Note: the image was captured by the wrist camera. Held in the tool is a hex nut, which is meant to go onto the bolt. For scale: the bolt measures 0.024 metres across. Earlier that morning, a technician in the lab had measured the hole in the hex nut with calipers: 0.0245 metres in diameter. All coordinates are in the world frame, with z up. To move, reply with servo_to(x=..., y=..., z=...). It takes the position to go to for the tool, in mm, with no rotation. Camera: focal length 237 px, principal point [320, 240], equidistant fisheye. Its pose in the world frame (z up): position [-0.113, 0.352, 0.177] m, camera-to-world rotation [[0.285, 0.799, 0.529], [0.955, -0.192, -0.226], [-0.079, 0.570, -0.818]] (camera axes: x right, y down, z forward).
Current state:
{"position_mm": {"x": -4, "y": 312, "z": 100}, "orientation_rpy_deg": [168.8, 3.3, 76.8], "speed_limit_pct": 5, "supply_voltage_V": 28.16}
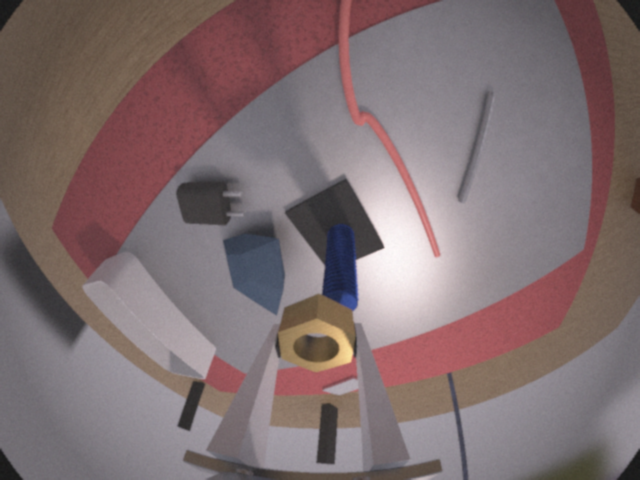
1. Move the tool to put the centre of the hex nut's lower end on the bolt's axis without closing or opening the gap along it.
servo_to(x=-2, y=324, z=100)
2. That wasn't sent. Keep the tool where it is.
servo_to(x=-4, y=312, z=100)
